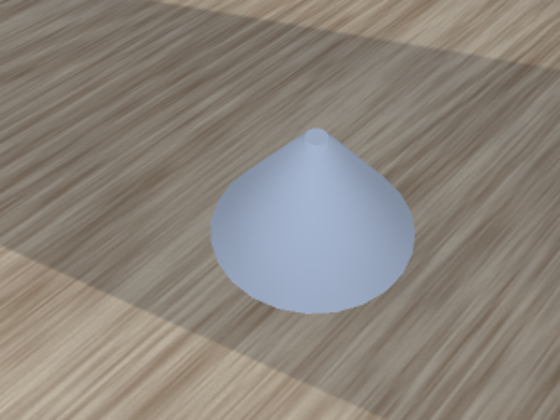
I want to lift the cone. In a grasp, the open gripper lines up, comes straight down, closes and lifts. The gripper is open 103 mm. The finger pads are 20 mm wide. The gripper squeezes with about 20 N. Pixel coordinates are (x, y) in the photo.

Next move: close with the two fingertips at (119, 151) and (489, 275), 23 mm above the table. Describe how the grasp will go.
It slips out of the fingers as they lift.
